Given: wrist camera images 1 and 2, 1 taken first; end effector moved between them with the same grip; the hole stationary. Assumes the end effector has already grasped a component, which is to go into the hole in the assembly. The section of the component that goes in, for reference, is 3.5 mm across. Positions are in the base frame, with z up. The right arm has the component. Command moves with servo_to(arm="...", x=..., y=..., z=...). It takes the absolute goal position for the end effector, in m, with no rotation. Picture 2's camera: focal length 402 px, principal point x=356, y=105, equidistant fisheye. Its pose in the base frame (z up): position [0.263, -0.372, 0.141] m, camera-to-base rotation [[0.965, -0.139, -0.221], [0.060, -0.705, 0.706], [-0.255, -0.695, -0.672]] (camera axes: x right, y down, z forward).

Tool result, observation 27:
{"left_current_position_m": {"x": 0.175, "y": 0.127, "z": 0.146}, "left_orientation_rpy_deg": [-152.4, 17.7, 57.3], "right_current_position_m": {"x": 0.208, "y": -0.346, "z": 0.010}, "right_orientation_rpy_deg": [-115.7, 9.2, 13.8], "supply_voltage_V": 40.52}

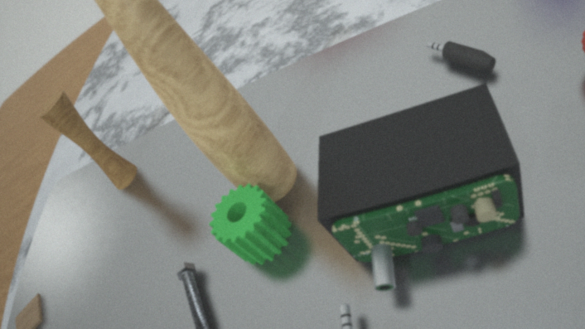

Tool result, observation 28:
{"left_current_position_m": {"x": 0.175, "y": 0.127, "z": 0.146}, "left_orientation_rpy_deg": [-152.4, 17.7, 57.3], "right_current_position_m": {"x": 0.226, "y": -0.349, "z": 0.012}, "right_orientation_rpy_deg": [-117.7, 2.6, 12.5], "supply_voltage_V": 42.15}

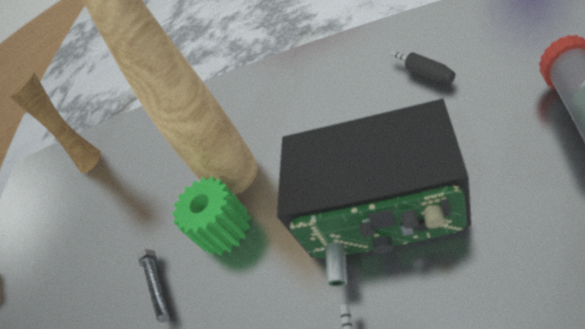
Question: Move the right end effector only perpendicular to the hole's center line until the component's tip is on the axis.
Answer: servo_to(arm="right", x=0.224, y=-0.349, z=0.013)
